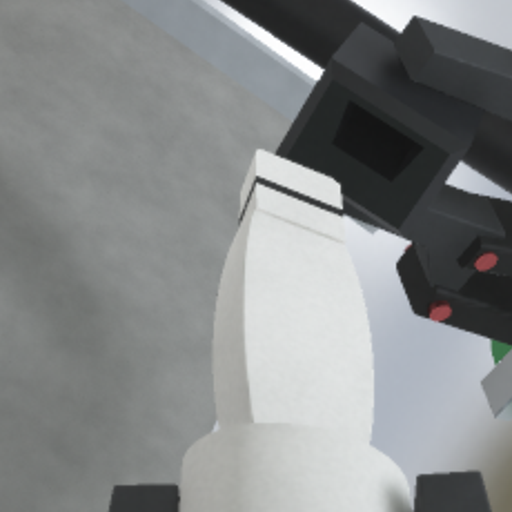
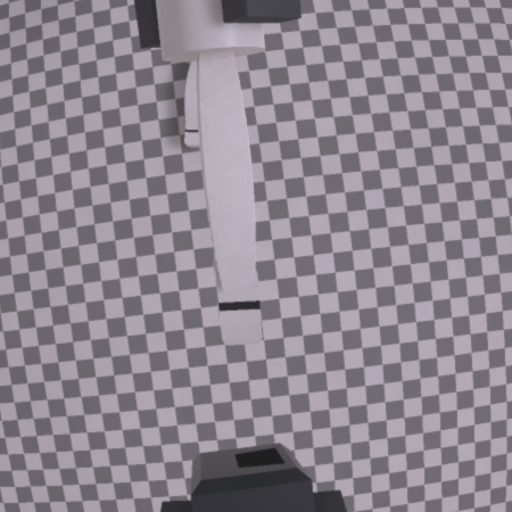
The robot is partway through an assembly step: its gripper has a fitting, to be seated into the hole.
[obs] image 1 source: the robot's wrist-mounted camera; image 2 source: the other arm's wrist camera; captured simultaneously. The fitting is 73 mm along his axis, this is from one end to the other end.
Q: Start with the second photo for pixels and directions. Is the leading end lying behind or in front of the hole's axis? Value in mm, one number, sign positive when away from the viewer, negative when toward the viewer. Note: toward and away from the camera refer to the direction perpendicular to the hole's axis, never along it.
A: 8.0

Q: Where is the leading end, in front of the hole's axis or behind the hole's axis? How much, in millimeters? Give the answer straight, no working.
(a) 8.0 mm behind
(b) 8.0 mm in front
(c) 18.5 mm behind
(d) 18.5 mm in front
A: a

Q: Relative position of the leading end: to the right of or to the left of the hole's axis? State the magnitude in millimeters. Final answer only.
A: 0.8 mm left

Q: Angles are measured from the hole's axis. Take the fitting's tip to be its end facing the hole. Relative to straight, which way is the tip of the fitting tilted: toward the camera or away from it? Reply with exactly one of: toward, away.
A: away

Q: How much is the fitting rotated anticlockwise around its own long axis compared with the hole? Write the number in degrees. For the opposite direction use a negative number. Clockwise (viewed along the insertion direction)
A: -1

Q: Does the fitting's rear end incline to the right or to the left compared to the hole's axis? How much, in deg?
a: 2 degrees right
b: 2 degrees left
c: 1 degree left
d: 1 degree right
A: a
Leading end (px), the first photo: [285, 180]
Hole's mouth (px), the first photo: [374, 143]
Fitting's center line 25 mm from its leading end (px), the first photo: [290, 296]
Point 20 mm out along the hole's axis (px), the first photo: [341, 197]
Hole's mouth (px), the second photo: [258, 457]
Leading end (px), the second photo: [240, 334]
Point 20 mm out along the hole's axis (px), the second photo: [246, 356]
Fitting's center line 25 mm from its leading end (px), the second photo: [229, 213]
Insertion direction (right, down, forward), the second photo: [0.12, 0.99, -0.02]
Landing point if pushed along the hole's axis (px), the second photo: [253, 449]
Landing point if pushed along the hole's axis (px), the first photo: [331, 118]

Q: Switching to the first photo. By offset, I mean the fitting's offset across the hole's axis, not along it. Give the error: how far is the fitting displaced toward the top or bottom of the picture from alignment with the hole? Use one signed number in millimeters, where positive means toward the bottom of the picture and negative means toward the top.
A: -3.3 mm

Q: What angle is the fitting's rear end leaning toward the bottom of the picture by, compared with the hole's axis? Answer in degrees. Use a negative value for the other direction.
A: 9

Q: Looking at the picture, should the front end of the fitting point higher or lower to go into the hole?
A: lower
